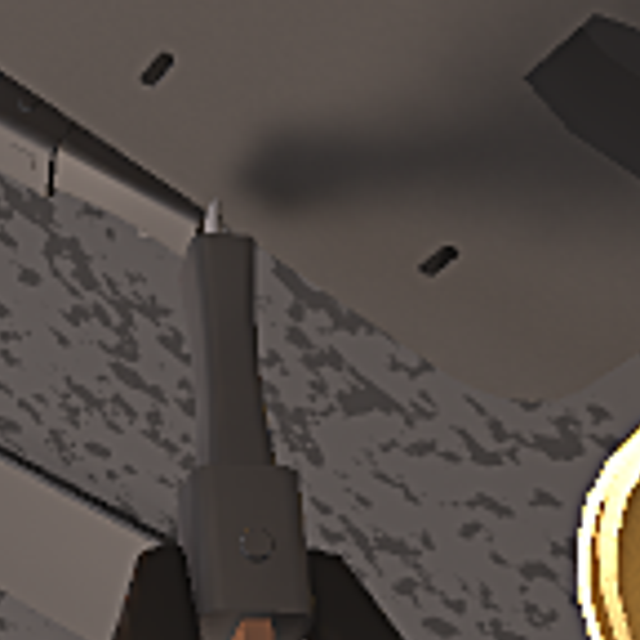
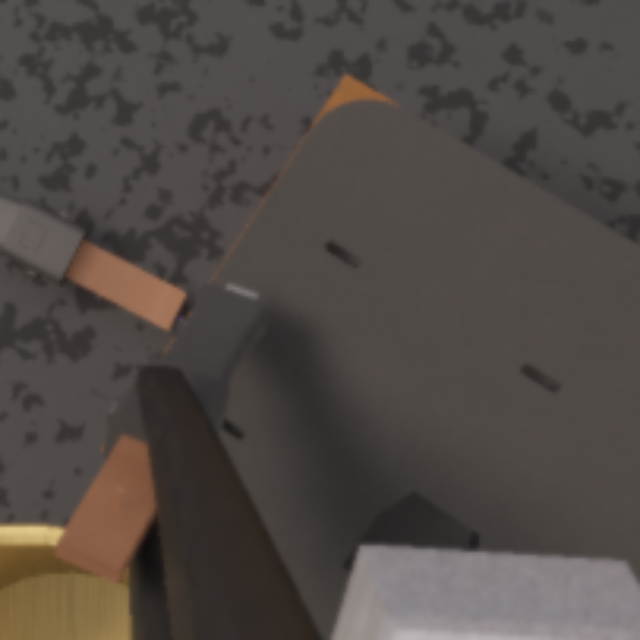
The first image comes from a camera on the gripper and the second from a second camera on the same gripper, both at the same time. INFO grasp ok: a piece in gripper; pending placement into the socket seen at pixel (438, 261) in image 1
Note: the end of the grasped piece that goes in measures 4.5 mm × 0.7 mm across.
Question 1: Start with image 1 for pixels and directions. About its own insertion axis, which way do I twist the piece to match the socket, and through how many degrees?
Clockwise, through 17 degrees.
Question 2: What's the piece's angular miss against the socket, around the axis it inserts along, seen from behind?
17 degrees counterclockwise
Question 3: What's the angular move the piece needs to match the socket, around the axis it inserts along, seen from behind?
17 degrees clockwise
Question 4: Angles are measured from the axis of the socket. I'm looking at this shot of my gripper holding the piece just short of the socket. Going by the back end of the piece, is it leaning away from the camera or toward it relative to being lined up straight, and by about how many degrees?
Away from the camera, 4°
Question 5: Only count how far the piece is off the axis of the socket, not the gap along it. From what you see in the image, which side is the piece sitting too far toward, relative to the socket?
The left
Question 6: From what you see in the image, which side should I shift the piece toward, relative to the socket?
The right
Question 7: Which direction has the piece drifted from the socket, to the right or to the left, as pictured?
It has drifted to the left.
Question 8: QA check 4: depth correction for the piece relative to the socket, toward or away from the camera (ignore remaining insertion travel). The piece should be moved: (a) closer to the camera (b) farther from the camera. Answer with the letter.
a
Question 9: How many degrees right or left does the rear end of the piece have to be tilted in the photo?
28° left.
